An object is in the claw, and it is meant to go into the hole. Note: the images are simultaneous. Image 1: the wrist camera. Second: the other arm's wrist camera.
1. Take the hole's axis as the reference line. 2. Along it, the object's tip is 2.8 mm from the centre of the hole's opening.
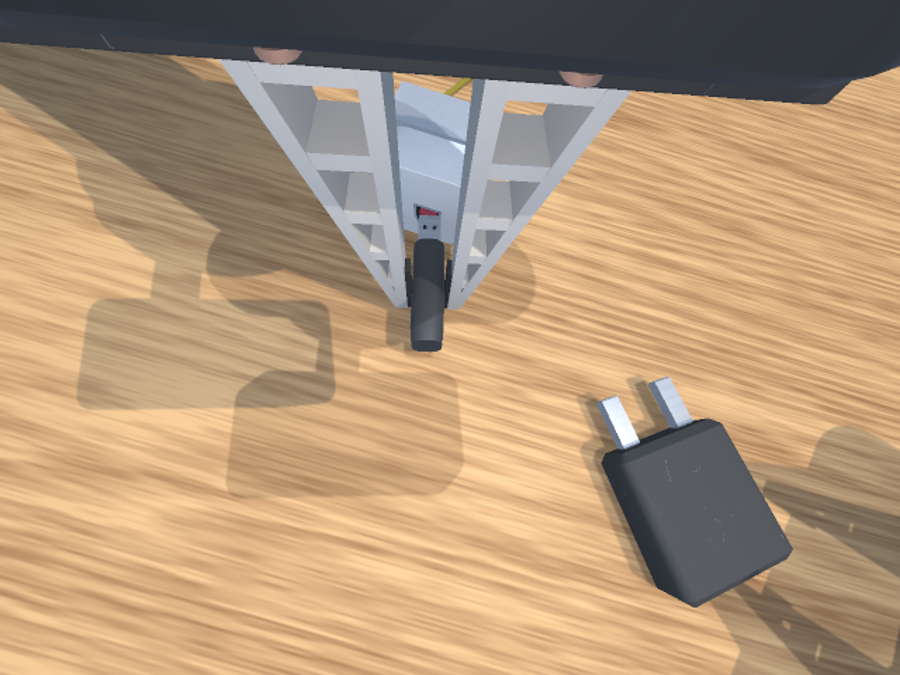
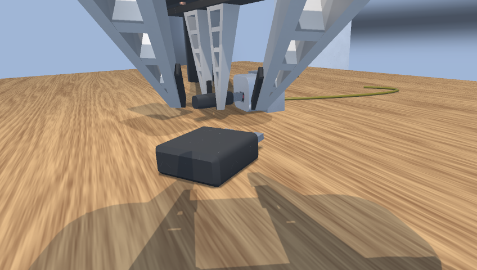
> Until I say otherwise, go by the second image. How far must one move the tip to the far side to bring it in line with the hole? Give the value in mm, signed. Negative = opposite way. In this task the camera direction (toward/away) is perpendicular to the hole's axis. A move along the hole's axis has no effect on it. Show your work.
The second image: tip at [240, 96], hole at [242, 96]
The first image: tip at [429, 221], hole at [427, 216]
Let g be the gap along the axis, d the offset away from the second image's camera, and s the offset downward in the second image
s ≈ -0.7 mm
In the second image it looks 1.8 mm out along the axis: 0.92 g + 0.39 d = 1.8
In the first image it looks 1.7 mm across the axis (right is positive): -0.92 d + 0.4 s = 1.7
Solving: g = 2.9 mm, d = -2.2 mm
=> 2.2

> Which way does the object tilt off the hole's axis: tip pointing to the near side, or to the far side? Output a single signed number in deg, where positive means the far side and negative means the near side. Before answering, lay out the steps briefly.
If it were straight, the object would be seen about 67° from end-on
It's seen about 50° from end-on
Its rear end leans 67 - 50 = 17° to the near side, so its tip points to the far side
=> 17
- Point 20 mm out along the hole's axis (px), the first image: [409, 258]
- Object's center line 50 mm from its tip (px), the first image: [426, 346]
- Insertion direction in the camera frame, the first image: [0.29, -0.89, 0.35]
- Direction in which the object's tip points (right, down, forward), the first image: [0.00, -0.93, 0.37]
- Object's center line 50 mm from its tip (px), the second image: [194, 102]
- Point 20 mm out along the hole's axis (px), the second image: [222, 99]
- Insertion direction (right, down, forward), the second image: [0.92, -0.15, 0.37]
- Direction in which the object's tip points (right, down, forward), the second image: [0.76, -0.18, 0.62]
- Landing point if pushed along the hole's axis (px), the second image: [242, 96]
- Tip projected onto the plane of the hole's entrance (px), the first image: [432, 216]
